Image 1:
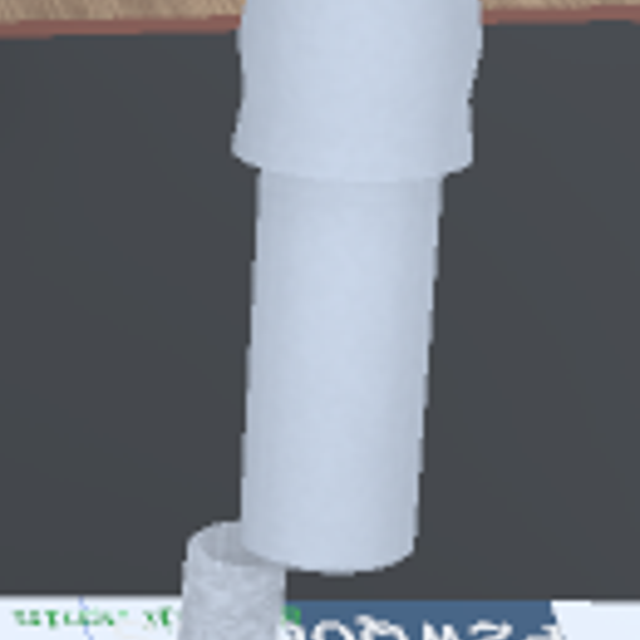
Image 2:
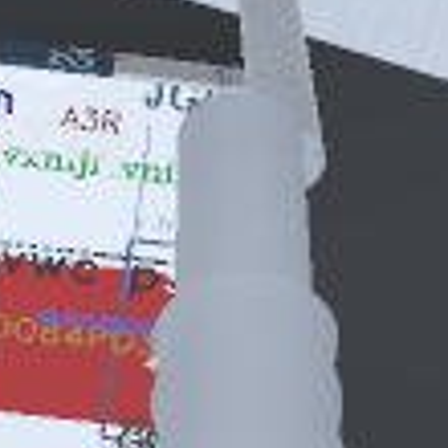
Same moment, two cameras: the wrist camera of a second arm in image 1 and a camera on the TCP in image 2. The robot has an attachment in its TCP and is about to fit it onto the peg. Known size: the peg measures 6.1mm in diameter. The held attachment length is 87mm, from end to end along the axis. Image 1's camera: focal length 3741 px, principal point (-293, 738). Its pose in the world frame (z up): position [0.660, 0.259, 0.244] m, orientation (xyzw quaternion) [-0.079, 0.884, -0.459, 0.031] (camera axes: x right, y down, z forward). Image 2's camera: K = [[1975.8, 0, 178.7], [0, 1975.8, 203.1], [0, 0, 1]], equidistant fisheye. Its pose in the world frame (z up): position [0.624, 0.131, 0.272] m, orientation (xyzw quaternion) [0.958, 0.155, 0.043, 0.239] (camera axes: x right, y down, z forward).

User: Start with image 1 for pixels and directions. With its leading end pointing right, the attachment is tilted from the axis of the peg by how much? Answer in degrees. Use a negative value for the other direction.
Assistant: 3
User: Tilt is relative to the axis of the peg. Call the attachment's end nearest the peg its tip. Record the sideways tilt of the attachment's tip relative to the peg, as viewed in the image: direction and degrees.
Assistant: Right, 3°
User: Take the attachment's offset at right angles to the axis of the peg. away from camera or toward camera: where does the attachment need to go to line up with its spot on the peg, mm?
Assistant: away from camera, 1.6 mm
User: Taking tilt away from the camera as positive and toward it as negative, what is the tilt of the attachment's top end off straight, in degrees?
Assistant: +12°
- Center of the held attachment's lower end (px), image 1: (326, 544)
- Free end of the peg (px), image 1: (238, 543)
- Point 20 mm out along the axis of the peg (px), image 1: (273, 251)
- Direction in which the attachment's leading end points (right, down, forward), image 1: [0.00, 0.92, 0.39]
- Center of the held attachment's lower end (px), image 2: (239, 138)
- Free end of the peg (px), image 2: (289, 164)
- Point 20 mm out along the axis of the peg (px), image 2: (304, 283)
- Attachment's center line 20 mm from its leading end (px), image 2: (244, 303)
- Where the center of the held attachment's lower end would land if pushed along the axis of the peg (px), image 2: (238, 129)
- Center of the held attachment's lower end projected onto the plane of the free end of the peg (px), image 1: (322, 567)
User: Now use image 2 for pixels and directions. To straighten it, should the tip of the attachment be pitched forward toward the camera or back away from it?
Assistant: The tip should be pitched back away from the camera.
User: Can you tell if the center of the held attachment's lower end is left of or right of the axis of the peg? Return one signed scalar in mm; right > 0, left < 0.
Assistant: -3.9
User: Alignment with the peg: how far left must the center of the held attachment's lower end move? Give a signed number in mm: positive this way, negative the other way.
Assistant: -3.9
